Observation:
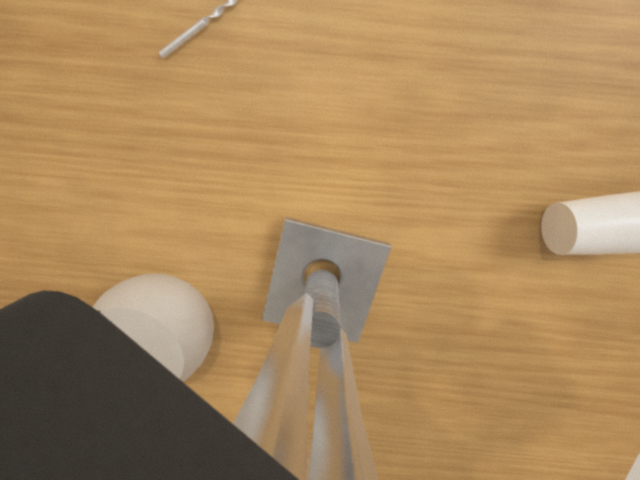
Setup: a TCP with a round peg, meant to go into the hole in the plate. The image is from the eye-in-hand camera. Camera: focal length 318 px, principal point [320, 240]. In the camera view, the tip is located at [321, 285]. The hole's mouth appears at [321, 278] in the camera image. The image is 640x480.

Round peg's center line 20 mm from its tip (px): [320, 305]
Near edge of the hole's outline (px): [322, 260]
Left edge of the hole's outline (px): [303, 277]
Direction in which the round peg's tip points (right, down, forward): [0.03, -0.30, 0.95]
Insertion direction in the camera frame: [0.03, -0.31, 0.95]
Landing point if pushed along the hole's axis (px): [322, 280]
